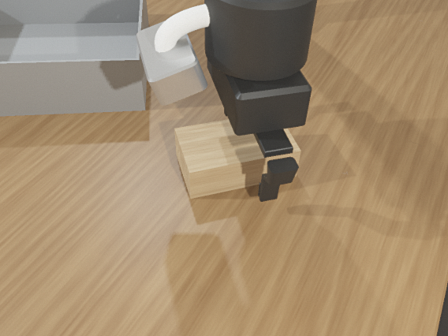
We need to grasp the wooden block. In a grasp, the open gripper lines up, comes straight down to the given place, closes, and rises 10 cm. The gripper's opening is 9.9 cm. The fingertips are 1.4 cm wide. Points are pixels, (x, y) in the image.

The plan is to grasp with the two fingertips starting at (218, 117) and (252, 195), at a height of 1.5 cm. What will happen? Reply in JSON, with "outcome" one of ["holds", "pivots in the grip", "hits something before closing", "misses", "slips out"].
{"outcome": "holds"}
